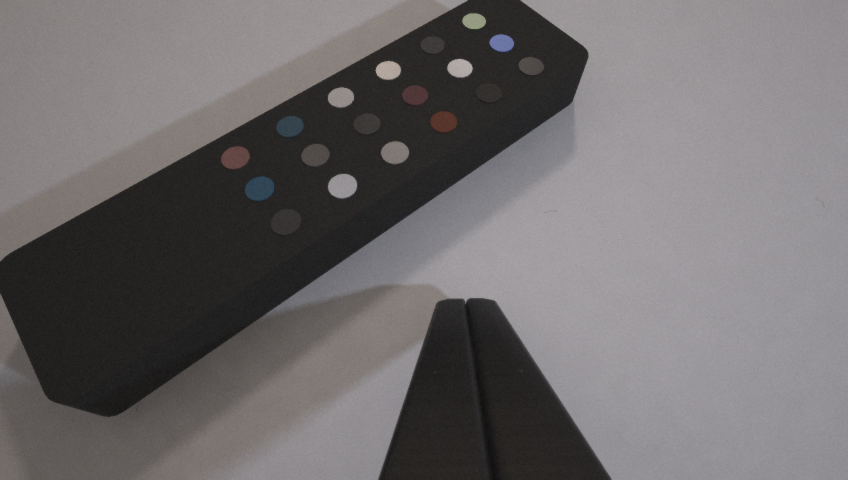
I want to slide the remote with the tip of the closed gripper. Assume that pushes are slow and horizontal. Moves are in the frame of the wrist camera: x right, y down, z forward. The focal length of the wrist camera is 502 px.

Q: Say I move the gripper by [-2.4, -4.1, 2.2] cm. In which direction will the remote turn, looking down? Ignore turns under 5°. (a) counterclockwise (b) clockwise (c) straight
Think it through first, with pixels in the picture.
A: The push goes from [465, 307] to [372, 148].
In the picture, it goes mostly up.
The center of mass is at [334, 167]. Projected to the push's height, it's at [335, 171].
The push's line passes right of the center of mass.
Pushing up, right of the center of mass, turns it counterclockwise.
Answer: a
